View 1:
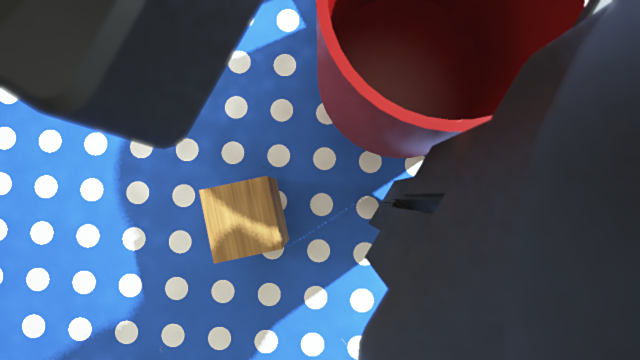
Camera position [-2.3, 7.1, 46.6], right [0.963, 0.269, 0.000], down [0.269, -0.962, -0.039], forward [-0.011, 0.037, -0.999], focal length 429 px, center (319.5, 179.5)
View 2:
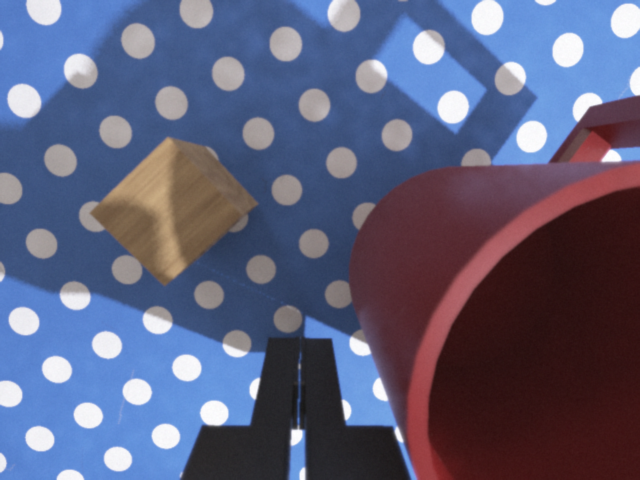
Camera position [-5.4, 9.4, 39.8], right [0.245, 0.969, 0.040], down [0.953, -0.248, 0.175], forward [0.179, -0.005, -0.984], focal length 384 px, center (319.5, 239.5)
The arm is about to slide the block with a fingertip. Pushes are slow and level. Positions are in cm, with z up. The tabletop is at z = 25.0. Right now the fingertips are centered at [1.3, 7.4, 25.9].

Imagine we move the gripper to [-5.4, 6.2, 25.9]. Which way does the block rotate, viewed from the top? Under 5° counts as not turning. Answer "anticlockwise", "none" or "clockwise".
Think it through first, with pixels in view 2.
The push goes from [300, 355] to [220, 194].
In view 2, it goes mostly up.
The center of mass is at [187, 207]. Projected to the push's height, it's at [196, 204].
The push's line passes right of the center of mass.
Pushing up, right of the center of mass, turns it counterclockwise.
Answer: anticlockwise
